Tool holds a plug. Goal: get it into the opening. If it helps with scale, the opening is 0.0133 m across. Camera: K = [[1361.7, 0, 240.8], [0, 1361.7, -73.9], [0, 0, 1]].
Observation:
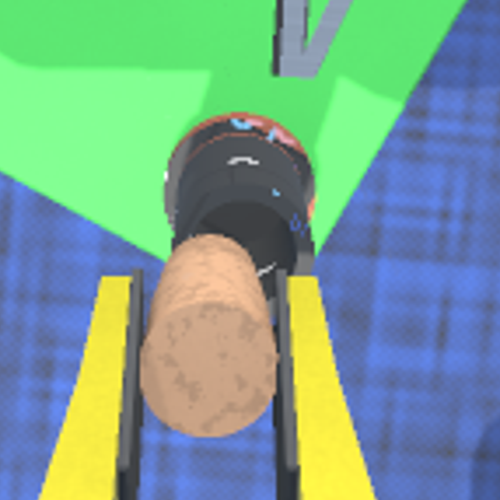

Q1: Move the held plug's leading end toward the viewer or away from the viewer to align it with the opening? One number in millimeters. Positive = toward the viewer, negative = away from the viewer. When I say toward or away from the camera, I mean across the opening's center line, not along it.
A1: -0.9

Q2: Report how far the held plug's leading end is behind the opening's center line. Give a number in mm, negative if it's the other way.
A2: -0.9
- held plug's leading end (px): [209, 281]
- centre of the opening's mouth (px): [242, 253]
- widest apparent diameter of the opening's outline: 109 px
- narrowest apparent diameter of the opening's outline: 105 px
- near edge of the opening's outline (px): [241, 200]
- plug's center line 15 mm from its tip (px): [208, 333]
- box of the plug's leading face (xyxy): [161, 235, 256, 327]
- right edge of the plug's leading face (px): [256, 280]
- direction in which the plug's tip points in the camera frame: [-0.02, -0.09, 1.00]
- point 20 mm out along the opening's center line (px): [246, 315]
